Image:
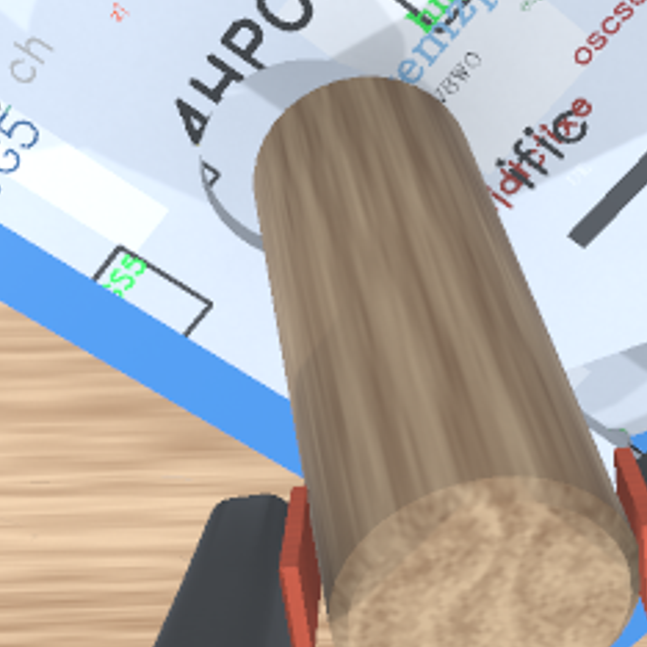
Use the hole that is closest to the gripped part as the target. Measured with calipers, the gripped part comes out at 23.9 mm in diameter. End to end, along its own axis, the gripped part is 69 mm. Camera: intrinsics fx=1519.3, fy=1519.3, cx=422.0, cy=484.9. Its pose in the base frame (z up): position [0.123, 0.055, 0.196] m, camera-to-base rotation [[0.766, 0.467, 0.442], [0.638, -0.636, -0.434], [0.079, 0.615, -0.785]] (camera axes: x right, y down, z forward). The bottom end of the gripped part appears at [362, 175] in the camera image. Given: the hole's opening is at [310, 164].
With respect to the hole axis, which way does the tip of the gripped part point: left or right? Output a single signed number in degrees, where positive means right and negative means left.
-5

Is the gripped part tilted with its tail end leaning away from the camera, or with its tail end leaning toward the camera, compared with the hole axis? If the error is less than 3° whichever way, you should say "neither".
neither

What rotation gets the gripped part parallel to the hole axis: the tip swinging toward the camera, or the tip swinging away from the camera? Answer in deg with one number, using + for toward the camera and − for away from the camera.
-1

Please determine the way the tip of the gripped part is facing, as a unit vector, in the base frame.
[-0.08, -0.04, -1.00]

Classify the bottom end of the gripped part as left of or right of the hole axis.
right

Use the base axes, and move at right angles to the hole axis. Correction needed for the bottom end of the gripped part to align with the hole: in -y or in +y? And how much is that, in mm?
-y, 3.5 mm

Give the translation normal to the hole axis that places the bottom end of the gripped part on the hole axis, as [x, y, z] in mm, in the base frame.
[-4.3, -3.5, 0.0]

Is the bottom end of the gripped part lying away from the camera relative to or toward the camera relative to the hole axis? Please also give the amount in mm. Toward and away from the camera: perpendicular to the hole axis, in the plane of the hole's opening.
away, 0.3 mm

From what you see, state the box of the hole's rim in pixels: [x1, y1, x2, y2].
[199, 59, 420, 261]

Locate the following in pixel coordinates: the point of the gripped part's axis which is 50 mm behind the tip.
[444, 455]

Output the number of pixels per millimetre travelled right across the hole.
9.1

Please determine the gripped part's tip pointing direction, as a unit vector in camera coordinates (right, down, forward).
[-0.17, -0.62, 0.76]

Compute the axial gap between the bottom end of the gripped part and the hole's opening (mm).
2.8 mm

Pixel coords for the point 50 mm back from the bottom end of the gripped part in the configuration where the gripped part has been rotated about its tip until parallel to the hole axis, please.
[391, 449]

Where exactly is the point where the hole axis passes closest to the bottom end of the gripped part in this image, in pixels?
[311, 176]

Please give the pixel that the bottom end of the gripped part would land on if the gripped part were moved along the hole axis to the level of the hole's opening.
[361, 163]
